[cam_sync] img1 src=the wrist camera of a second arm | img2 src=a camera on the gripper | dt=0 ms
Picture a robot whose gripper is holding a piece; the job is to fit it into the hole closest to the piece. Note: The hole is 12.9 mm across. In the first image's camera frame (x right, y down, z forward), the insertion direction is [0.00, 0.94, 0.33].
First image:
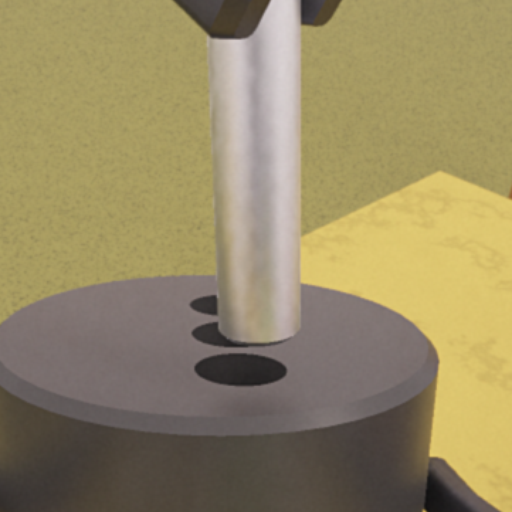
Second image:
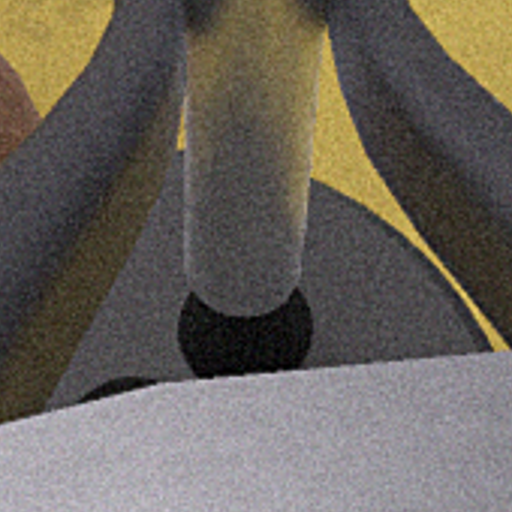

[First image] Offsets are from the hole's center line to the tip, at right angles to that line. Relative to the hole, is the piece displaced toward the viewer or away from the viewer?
Toward the viewer
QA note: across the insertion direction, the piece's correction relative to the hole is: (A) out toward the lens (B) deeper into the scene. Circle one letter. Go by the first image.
B
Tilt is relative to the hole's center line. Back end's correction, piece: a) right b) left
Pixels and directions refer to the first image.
a
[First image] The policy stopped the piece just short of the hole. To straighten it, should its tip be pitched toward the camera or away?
Its tip should be pitched toward the camera.
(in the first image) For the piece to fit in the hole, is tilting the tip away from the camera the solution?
No
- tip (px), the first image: [259, 333]
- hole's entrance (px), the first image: [240, 369]
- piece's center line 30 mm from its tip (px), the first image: [254, 105]
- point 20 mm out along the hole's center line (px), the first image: [244, 227]
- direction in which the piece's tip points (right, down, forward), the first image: [0.06, 0.91, 0.40]
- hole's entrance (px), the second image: [245, 328]
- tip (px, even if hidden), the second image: [242, 266]
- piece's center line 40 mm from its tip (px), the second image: [254, 32]
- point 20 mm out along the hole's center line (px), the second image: [229, 231]
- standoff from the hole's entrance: 6 mm
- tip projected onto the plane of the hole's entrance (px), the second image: [247, 294]
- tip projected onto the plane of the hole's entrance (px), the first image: [257, 375]
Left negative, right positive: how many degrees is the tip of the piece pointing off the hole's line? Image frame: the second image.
-5°
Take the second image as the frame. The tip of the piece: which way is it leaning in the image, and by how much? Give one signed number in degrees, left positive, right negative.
5°
